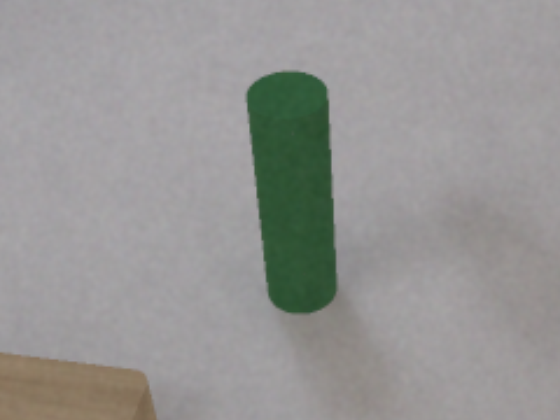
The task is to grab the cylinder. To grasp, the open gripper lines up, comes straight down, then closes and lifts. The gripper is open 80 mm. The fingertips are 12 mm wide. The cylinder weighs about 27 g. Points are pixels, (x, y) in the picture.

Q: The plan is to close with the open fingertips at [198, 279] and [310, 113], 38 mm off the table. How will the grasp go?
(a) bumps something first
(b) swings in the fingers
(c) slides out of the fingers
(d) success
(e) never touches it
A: d
